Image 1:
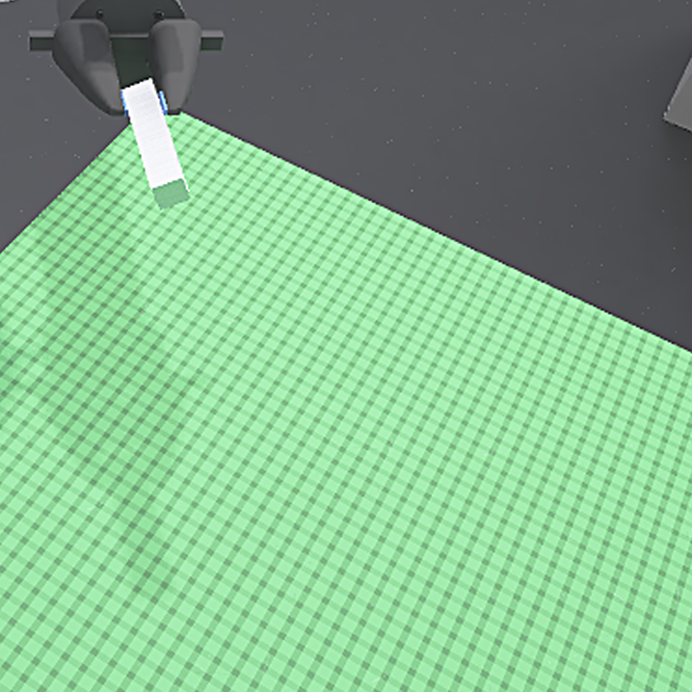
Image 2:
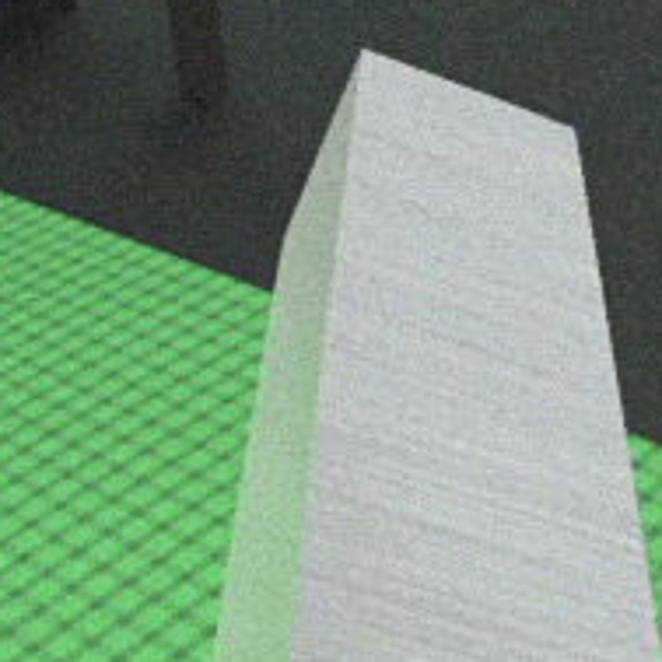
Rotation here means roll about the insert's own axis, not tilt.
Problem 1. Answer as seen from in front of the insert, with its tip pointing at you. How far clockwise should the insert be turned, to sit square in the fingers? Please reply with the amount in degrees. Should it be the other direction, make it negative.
25.2
